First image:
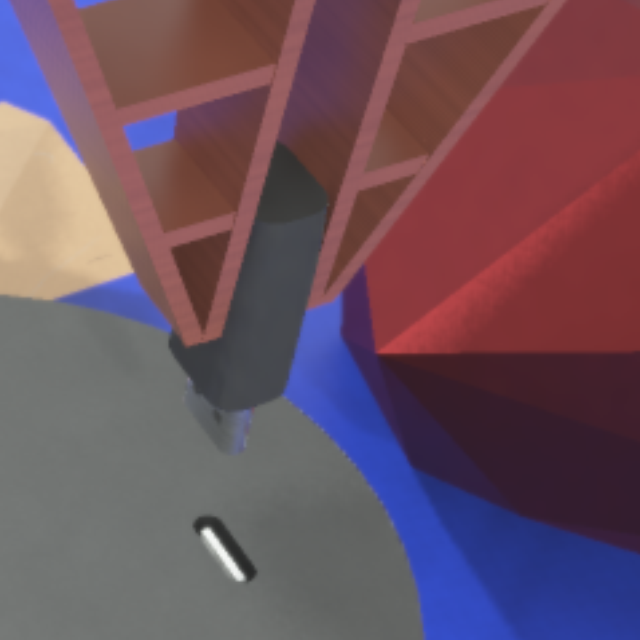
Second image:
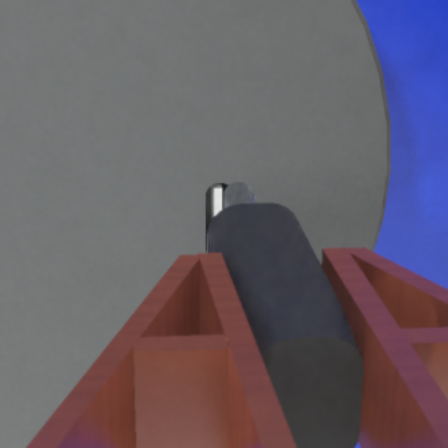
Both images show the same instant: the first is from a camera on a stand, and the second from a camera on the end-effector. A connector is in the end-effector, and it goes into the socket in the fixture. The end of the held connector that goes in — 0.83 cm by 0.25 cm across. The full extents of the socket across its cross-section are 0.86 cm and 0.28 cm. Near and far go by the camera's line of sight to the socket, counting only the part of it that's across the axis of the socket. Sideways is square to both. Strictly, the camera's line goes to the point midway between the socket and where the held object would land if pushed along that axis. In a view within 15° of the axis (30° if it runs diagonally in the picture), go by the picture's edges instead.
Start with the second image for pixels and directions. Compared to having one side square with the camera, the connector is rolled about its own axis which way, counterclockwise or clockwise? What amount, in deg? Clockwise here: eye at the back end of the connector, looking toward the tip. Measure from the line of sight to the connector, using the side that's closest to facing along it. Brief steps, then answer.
Across its tip, its midline runs from (223, 223) to (251, 222)
Square to the camera, that would run from (223, 227) to (250, 218)
So it's rolled about 19° clockwise
So: clockwise, 19°
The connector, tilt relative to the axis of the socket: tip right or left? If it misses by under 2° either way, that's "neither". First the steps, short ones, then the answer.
Tip at (237, 223)
20 mm back along its center line: (283, 342)
If it were straight, that would be at (283, 342)
The difference has a component of 0.0 px right
At about 14.14 px/mm, that's 0.0 / 14.14 = 0.0 mm
Its back end leans asin(0.0 / 20) = 0° that way
So: neither
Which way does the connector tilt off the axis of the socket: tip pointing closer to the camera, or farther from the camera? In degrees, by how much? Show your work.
If it were straight, the connector would be seen about 27° from end-on
It's seen about 27° from end-on
Its back end leans 27 - 27 = 0°
So: 0°
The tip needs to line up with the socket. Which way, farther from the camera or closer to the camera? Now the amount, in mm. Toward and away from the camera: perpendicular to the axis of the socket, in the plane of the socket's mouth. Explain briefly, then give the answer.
The second image: tip at (237, 223), socket at (219, 221)
The first image: tip at (213, 424), socket at (224, 548)
Let g be the gap along the axis, d the offset away from the second image's camera, and s the offset to the right in the second image
s ≈ 1.5 mm
In the second image it looks 0.6 mm out along the axis: 0.45 g + 0.89 d - 0.01 s = 0.6
In the first image it looks 10.5 mm out along the axis: 0.67 g - 0.4 d + 0.63 s = 10.5
Solving: g = 11.3 mm, d = -5.0 mm
So: farther, 5.0 mm
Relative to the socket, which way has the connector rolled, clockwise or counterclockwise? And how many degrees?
0°
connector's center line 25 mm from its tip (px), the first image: (262, 205)
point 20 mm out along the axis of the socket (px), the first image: (262, 393)
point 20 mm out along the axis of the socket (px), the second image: (256, 324)
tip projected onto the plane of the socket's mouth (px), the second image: (218, 174)
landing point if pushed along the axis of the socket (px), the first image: (194, 509)
